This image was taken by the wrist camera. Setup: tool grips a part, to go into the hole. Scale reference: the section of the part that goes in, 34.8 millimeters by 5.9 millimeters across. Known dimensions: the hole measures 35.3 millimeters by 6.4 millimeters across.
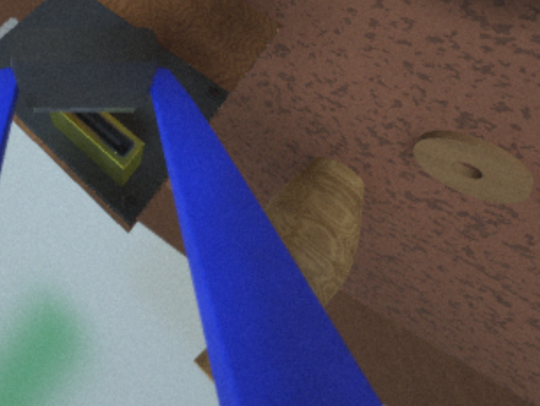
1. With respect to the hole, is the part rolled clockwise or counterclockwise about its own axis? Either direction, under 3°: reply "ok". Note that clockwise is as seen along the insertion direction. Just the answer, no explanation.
counterclockwise
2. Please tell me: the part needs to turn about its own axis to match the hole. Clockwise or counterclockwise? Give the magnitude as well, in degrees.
clockwise, 42.4°
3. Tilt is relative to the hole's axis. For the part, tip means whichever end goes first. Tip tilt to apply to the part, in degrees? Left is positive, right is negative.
-2.2°
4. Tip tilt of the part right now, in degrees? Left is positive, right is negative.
+2.2°
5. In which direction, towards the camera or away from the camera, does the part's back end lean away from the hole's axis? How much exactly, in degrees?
towards, 1.2°
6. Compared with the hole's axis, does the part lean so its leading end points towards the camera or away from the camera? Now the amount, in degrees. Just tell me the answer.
away, 1.2°
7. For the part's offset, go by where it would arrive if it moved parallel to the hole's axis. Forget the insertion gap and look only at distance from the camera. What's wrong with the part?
Too close to the camera.
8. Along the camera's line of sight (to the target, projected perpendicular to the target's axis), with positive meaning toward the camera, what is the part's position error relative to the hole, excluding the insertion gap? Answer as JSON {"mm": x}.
{"mm": 3}
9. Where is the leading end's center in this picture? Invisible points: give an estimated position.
(84, 104)
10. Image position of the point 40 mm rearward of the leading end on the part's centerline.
(84, 48)
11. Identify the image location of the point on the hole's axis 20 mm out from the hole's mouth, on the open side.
(91, 100)
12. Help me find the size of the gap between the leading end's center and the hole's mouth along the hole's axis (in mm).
23 mm
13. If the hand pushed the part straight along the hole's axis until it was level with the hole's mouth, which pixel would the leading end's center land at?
(87, 127)
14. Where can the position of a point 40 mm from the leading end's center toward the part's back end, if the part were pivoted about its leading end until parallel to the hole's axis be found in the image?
(78, 46)
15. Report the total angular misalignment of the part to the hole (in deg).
2.5°
